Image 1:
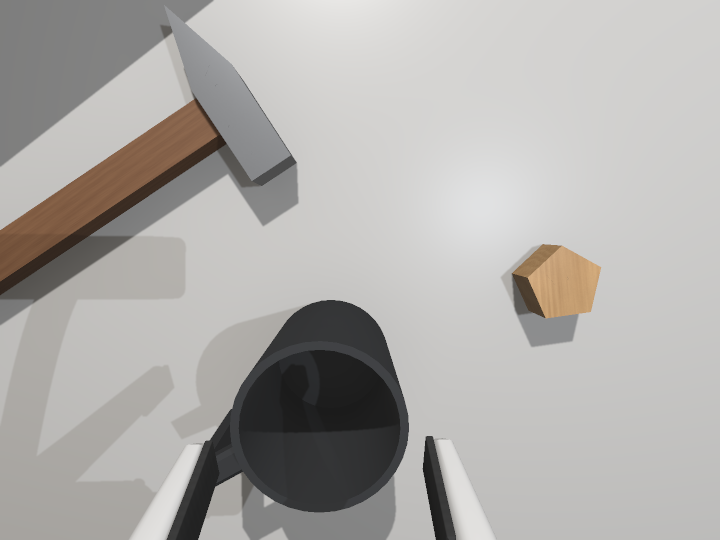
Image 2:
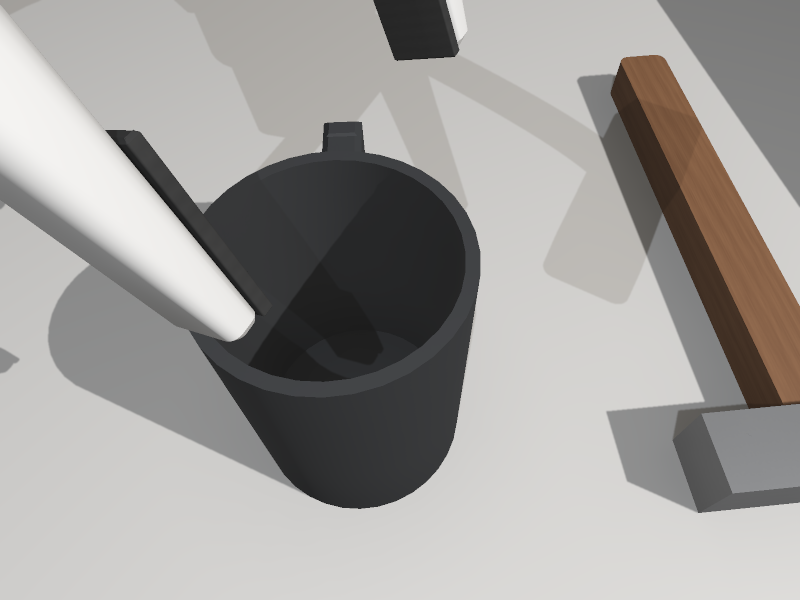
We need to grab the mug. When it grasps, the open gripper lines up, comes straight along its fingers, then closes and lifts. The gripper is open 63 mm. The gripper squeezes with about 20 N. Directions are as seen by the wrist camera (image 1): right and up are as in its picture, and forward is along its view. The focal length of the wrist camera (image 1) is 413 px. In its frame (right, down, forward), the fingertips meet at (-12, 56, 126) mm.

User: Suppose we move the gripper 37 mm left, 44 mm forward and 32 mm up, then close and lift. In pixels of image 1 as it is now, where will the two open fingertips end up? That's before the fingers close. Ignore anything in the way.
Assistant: (163, 329) and (316, 327)

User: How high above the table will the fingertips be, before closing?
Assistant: 85 mm

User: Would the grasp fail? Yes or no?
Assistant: Yes
